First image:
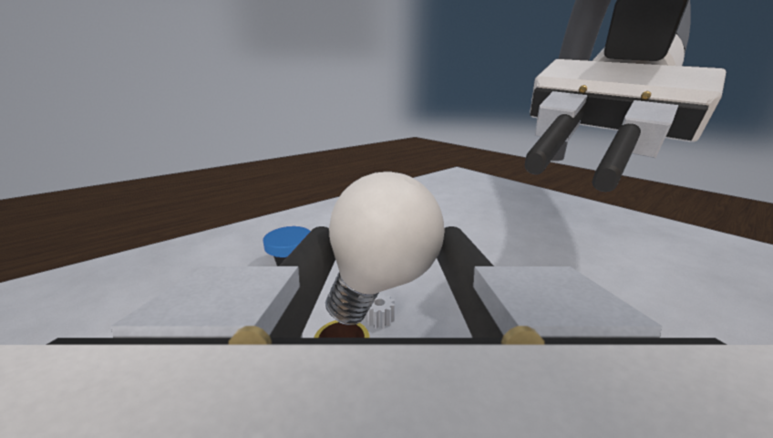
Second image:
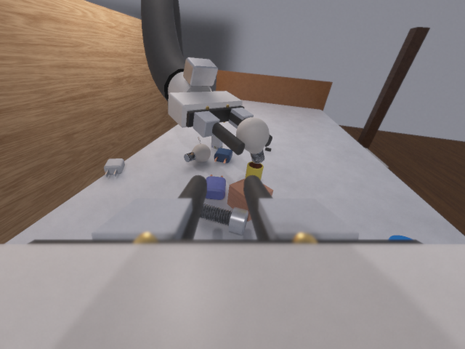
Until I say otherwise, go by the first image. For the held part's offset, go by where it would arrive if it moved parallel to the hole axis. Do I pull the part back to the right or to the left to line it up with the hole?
left

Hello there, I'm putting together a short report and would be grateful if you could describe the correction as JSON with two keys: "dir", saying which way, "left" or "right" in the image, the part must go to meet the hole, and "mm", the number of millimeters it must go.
{"dir": "left", "mm": 2}

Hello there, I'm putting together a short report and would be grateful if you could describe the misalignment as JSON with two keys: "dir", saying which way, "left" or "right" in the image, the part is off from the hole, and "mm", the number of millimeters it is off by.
{"dir": "right", "mm": 2}

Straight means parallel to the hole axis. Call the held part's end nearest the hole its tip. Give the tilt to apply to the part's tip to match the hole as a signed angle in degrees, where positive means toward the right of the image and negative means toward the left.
+23°

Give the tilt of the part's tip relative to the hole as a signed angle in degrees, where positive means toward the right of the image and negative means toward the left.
-23°

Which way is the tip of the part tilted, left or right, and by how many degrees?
Left, 23 degrees

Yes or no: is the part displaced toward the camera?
No

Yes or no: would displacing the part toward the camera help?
Yes

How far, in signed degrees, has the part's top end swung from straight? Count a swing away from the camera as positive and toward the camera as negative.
-9°

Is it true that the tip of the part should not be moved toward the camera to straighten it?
No
